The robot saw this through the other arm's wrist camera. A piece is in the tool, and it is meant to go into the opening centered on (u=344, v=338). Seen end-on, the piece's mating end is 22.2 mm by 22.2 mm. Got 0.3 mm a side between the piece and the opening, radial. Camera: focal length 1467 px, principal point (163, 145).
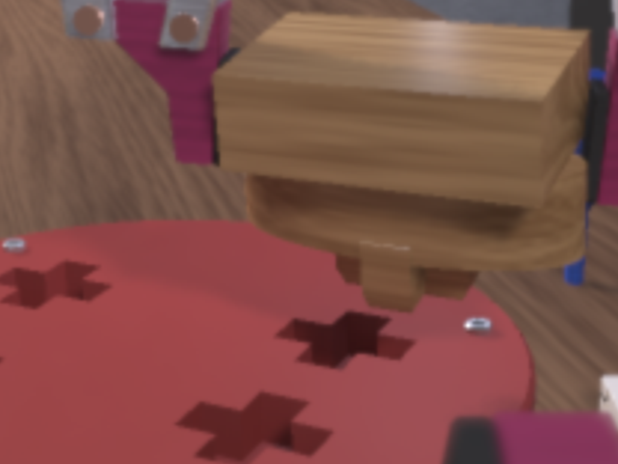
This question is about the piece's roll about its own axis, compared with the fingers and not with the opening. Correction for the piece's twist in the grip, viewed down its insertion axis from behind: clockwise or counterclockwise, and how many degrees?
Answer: Counterclockwise 15.3°
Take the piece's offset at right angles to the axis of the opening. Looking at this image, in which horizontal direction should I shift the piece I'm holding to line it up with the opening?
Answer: To the left.
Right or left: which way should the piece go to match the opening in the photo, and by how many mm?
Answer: Left, 11 mm
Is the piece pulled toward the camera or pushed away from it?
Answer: pulled
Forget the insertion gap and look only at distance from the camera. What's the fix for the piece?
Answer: Move it away from the camera.
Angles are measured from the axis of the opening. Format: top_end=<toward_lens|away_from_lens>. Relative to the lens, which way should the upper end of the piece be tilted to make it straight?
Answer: top_end=away_from_lens
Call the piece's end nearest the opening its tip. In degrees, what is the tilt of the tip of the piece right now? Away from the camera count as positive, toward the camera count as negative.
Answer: +6.0°
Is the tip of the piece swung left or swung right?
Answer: It's swung right.
